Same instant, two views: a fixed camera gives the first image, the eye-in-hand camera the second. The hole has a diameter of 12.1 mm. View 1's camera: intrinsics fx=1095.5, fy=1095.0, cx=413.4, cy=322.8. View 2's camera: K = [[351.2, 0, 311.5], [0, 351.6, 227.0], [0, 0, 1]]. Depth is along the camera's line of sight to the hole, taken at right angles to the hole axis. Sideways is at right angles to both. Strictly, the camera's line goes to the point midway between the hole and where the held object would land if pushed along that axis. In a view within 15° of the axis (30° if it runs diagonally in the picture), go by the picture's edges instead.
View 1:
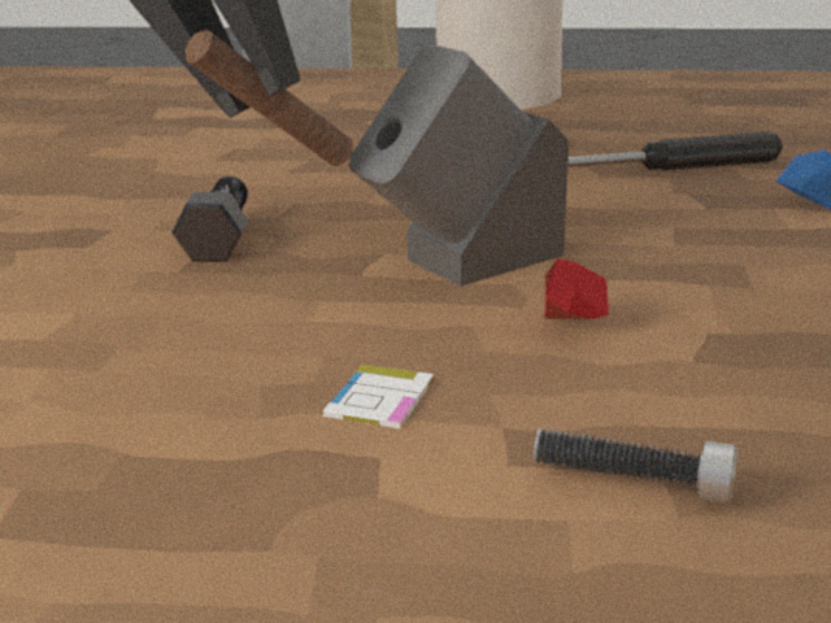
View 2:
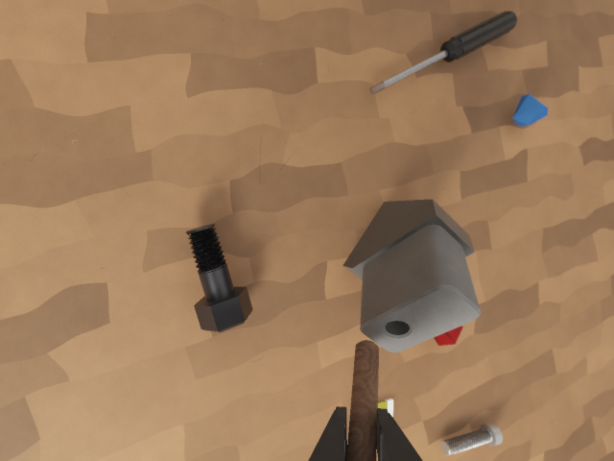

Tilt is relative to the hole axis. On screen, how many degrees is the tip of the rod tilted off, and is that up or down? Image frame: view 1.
3°, up
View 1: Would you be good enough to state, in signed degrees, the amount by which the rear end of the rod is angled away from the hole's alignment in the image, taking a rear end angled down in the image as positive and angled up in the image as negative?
+3°
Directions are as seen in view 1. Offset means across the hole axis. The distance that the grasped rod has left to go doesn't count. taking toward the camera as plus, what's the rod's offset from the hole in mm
-3.3 mm
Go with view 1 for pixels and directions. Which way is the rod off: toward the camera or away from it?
Away from the camera, 3.3 mm.
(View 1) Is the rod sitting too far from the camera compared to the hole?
Yes
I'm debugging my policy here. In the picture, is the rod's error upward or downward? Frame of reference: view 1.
Downward
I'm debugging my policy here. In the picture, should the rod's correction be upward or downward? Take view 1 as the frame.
Upward
